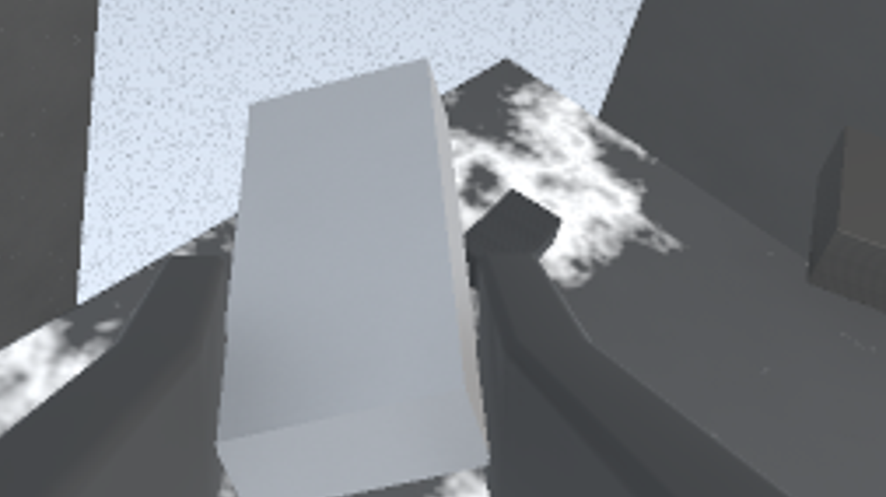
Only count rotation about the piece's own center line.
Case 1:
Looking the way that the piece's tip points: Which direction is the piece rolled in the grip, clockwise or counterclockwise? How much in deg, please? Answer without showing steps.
counterclockwise, 17 degrees

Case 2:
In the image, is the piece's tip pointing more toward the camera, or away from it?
away

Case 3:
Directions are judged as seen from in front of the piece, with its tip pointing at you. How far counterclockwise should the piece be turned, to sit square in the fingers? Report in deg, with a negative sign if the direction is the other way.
17

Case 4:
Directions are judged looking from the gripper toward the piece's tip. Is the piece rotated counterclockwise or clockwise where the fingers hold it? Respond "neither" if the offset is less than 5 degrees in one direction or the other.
counterclockwise

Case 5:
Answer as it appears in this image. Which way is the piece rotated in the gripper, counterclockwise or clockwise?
counterclockwise
